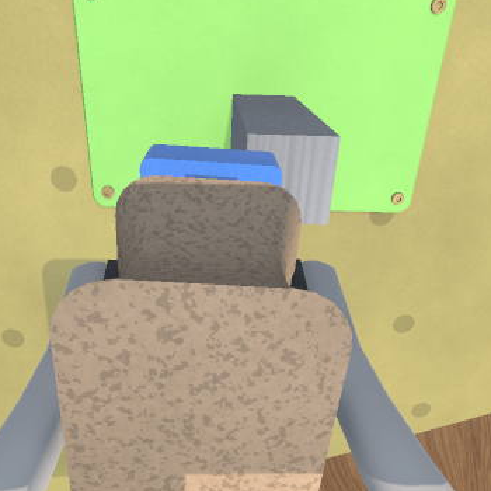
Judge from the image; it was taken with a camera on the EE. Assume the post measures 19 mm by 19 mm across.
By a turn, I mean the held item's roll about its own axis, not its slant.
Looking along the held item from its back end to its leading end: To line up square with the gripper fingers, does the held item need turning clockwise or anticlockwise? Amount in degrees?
2.9 degrees anticlockwise

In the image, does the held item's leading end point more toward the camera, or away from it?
Away
